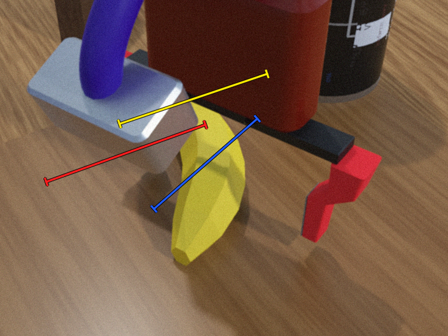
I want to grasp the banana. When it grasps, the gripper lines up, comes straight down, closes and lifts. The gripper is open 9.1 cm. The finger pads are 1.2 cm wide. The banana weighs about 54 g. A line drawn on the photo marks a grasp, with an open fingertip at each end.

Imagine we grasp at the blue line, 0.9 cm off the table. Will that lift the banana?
Yes.
